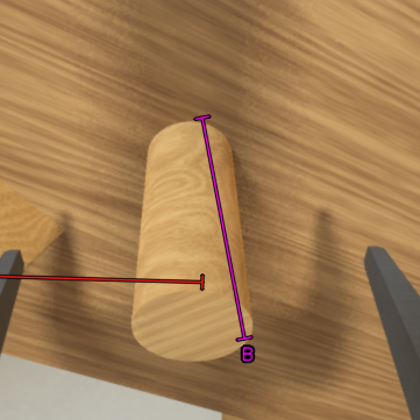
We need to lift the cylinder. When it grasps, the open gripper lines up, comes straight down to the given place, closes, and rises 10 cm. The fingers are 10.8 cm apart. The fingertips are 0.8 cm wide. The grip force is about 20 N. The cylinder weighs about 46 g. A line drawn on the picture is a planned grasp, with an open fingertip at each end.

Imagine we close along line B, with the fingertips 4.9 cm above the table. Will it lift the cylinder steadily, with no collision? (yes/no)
yes
